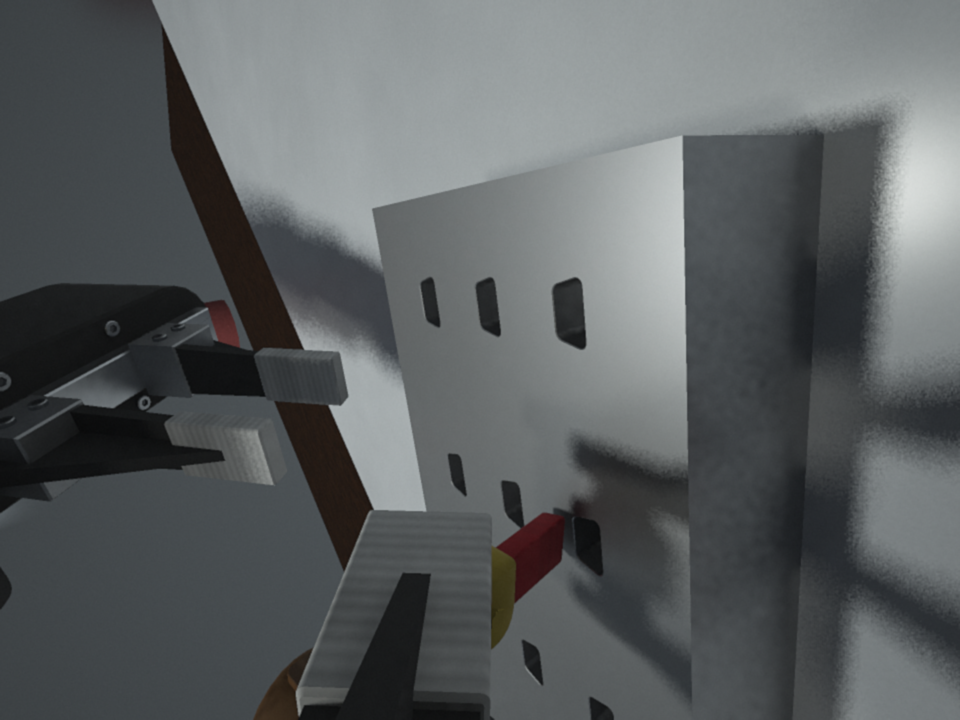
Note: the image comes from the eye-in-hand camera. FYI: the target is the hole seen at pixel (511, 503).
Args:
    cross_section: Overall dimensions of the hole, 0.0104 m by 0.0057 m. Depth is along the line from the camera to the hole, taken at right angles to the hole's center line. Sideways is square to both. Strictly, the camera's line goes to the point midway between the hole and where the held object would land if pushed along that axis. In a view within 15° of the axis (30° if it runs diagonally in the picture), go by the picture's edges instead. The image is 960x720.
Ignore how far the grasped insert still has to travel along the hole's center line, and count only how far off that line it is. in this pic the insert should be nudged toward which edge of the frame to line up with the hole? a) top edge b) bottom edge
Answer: a

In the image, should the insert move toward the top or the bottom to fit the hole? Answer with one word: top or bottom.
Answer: top

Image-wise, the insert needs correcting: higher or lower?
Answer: Higher

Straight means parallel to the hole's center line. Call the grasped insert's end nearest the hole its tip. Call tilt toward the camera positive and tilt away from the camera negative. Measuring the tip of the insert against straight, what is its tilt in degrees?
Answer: -10°

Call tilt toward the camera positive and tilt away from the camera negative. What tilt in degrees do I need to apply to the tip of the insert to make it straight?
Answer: +10°

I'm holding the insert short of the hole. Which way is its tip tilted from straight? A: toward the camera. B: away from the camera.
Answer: B

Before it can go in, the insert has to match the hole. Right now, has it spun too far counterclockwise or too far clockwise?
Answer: clockwise

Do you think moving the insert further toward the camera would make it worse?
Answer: Yes

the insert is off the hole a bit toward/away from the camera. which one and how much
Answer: toward, 10 mm

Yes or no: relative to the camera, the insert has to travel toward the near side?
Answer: No
